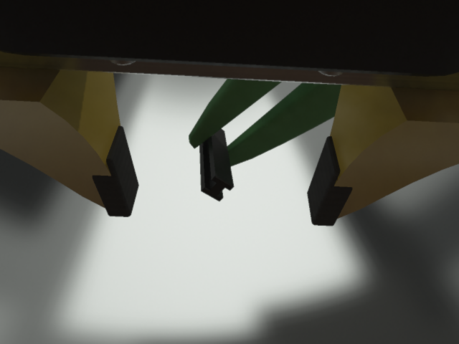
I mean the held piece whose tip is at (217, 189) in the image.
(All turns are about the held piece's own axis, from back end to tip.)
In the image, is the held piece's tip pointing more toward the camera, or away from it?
toward
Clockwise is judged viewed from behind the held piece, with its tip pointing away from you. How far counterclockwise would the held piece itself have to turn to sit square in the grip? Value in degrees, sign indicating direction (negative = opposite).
17
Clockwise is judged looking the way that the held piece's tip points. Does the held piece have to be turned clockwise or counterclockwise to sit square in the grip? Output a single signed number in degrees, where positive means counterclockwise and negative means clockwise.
17
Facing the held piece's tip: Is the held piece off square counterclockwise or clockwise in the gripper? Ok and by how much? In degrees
17° counterclockwise
